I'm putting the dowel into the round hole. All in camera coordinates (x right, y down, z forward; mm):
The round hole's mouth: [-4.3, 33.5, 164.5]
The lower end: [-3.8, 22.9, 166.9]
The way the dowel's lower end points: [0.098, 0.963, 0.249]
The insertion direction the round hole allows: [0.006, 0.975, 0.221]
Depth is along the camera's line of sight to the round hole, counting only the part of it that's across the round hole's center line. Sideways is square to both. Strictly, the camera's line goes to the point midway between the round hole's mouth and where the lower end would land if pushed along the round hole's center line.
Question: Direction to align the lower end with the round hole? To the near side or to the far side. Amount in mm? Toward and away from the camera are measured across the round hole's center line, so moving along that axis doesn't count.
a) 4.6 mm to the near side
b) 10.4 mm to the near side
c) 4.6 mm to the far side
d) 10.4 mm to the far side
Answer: a
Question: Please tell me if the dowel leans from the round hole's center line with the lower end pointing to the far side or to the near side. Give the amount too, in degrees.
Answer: 2° to the far side
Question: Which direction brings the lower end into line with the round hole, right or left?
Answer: left
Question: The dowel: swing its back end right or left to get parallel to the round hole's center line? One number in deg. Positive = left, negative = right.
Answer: -5
